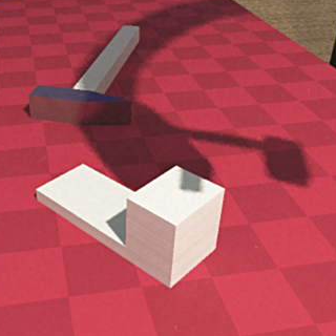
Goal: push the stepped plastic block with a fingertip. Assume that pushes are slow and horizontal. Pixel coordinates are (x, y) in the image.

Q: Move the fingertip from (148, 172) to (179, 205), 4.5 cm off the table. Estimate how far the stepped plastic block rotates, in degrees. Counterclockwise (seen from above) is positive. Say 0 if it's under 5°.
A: -13
